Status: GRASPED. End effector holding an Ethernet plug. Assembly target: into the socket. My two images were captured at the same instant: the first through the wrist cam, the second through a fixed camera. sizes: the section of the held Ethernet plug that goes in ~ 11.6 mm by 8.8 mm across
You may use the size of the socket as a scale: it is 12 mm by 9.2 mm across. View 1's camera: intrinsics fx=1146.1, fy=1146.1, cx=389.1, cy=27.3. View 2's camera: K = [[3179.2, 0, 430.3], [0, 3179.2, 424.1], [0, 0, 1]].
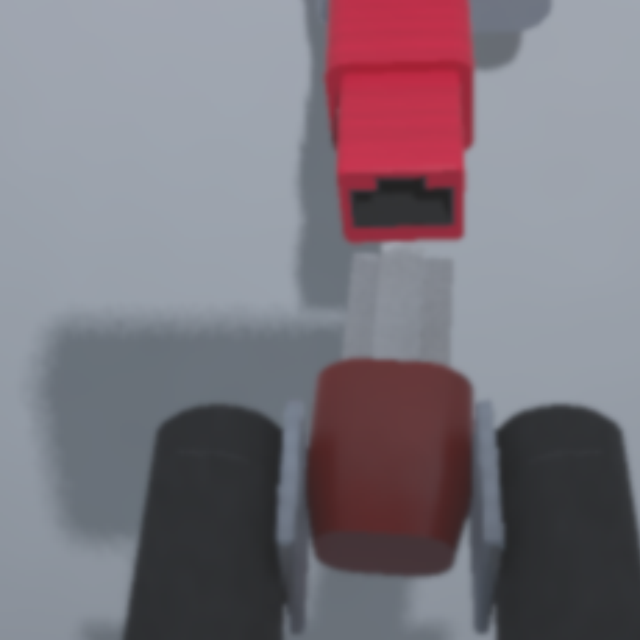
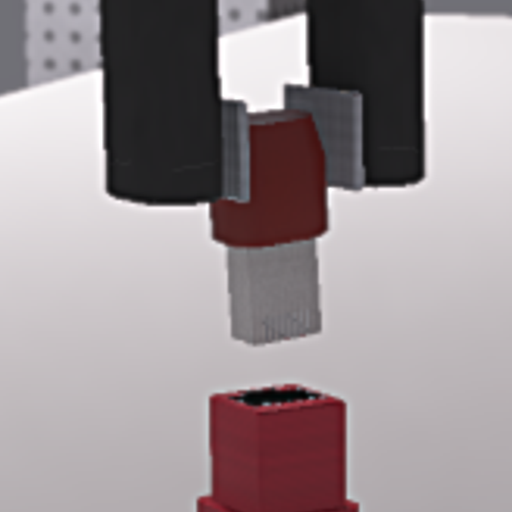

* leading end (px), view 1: [403, 270]
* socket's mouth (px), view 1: [402, 207]
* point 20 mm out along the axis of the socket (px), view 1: [404, 353]
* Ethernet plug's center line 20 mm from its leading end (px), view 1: [392, 431]
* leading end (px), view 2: [276, 336]
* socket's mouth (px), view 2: [277, 397]
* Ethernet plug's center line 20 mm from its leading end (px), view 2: [268, 203]
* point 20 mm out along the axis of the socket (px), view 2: [276, 264]
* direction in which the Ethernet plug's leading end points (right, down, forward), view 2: [0.05, 0.96, 0.26]
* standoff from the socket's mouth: 9 mm
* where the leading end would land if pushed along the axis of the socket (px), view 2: [277, 397]
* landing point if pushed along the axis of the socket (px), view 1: [402, 207]
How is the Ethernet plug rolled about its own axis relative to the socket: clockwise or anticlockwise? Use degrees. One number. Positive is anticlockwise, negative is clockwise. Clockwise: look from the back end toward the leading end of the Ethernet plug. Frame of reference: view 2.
-2
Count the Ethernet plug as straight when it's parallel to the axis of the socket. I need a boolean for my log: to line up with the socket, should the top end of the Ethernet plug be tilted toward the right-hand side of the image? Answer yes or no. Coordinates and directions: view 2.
yes
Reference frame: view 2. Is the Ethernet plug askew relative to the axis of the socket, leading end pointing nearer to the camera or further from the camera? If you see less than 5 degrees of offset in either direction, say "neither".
neither
